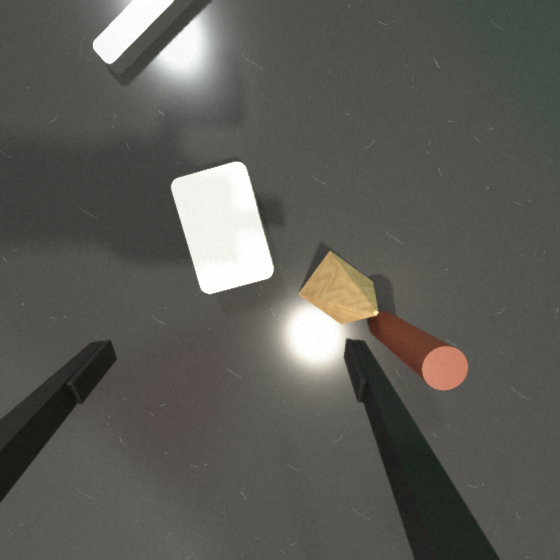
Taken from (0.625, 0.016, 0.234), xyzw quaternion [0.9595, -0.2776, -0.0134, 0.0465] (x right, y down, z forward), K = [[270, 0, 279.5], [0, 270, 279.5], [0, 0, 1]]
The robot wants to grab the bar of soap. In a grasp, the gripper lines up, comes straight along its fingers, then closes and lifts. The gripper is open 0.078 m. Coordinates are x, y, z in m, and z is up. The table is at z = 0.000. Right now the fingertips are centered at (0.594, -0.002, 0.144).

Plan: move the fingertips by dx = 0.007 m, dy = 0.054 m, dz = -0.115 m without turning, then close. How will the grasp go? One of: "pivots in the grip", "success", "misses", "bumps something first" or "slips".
misses

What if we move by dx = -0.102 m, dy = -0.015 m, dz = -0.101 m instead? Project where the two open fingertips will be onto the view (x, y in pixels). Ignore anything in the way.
(97, 390) and (203, 389)
